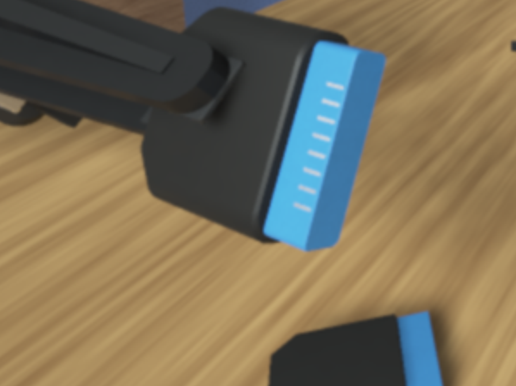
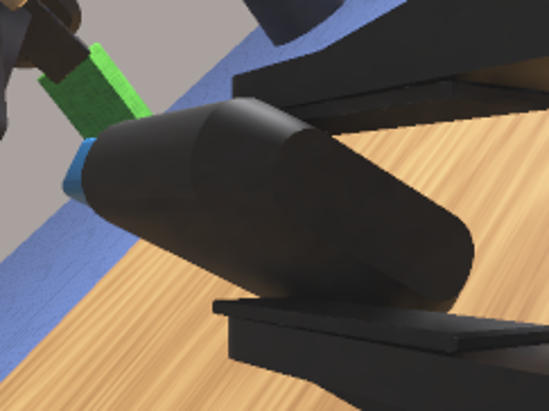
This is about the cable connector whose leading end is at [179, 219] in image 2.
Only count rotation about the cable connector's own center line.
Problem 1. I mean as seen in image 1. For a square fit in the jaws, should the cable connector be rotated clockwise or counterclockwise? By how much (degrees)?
25 degrees clockwise
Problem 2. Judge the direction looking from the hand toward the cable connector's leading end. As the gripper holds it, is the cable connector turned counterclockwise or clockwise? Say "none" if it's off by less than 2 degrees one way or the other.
clockwise
